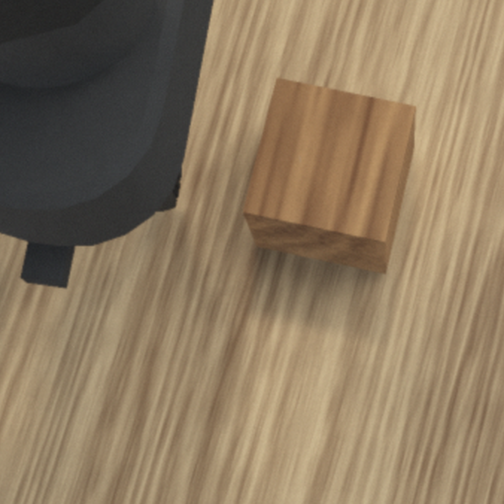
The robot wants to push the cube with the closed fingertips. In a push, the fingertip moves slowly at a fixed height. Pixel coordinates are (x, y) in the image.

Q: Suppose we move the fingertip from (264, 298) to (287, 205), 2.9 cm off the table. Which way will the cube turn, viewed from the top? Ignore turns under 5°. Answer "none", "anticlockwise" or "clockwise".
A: clockwise
